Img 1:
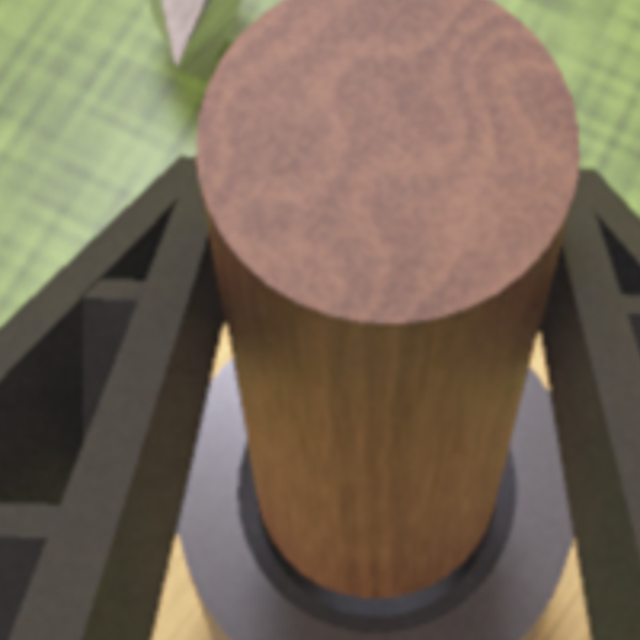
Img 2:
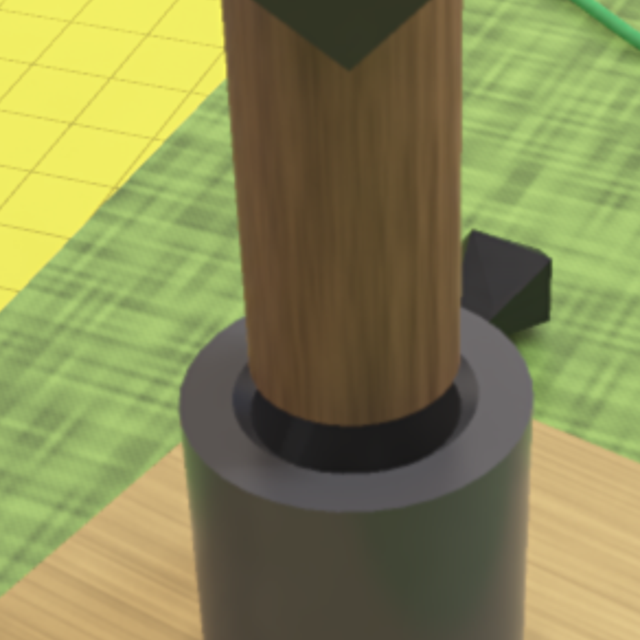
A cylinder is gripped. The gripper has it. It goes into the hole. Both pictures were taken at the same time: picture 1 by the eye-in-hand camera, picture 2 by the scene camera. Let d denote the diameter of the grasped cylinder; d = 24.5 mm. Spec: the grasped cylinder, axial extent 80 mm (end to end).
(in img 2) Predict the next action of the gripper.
It's lined up and straight, so push it straight in.
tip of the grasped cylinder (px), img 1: (377,472)
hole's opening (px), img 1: (377,486)
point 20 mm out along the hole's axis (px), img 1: (379,430)
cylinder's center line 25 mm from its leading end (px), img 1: (379,397)
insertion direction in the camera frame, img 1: [-0.03, 0.53, 0.85]
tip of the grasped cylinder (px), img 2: (354,357)
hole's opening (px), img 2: (355,393)
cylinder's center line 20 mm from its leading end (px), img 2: (349,210)
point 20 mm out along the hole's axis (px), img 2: (350,250)
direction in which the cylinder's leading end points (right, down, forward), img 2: [0.05, 0.69, 0.72]
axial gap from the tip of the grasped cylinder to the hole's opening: 5.2 mm
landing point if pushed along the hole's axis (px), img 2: (355,393)
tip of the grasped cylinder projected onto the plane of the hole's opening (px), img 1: (376,485)
